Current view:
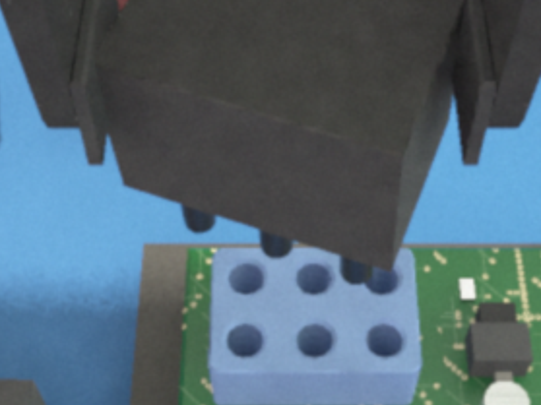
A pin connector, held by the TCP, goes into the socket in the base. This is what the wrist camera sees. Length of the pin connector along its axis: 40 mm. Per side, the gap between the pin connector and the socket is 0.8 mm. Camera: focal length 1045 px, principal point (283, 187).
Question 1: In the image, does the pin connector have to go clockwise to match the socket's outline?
No.

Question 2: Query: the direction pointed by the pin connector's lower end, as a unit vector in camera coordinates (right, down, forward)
[0.04, 0.54, 0.84]

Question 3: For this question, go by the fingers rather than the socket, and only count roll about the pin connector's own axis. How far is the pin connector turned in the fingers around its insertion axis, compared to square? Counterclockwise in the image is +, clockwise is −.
-22°

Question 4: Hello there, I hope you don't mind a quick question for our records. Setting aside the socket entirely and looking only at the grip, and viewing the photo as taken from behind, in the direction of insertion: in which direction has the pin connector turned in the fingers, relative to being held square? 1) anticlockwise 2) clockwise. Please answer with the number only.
2

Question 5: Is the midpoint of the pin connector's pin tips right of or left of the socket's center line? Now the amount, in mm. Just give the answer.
left, 4.0 mm

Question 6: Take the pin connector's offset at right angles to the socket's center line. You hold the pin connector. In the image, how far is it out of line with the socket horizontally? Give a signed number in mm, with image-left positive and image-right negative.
+4.0 mm

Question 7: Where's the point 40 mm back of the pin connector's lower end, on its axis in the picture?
(281, 25)

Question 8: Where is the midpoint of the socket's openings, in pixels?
(314, 307)

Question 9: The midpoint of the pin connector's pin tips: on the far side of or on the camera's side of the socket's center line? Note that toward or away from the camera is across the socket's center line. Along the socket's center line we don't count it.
camera's side

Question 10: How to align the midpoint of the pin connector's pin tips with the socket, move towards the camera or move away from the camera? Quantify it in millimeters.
away, 2.1 mm

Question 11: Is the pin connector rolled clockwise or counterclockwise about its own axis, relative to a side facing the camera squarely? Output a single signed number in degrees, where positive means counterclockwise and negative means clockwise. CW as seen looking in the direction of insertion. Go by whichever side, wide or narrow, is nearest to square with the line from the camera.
-24

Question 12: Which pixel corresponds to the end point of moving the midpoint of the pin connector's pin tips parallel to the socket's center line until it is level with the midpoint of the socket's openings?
(290, 317)

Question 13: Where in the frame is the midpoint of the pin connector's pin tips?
(292, 210)

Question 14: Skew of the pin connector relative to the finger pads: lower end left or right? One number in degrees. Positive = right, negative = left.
2

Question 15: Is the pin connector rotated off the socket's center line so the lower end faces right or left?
right

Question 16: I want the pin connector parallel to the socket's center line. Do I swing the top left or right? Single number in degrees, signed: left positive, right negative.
-2
